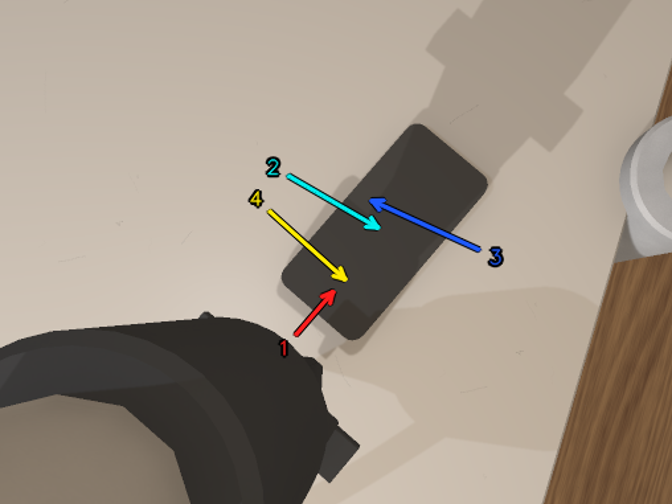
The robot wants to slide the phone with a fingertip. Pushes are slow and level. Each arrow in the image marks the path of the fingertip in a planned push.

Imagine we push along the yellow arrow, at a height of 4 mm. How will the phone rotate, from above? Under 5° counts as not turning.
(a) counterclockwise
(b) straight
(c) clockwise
a
